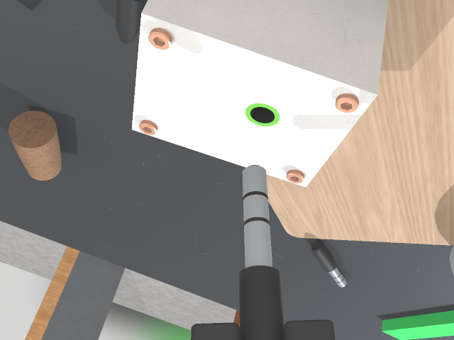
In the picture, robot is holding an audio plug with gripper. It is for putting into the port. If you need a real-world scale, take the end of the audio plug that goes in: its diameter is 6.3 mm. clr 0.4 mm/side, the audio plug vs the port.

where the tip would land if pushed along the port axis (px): (266, 121)
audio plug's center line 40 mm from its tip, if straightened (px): (216, 315)
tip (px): (254, 169)
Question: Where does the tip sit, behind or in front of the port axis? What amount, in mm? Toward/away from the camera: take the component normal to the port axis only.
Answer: behind, 2.4 mm
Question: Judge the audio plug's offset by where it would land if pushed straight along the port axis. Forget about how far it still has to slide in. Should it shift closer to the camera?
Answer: Yes
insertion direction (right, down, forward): [0.24, -0.82, 0.52]
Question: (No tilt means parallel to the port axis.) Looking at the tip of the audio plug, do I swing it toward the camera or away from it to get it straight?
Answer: Toward
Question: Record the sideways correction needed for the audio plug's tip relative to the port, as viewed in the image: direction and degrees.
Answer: Right, 14°
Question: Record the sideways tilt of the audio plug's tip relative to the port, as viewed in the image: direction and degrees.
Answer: Left, 14°
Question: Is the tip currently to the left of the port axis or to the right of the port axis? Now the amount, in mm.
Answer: right, 1.6 mm
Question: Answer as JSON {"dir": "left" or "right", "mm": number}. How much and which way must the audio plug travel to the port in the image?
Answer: {"dir": "left", "mm": 1.6}
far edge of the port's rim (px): (260, 122)
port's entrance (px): (262, 115)
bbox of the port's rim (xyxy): [250, 106, 274, 123]
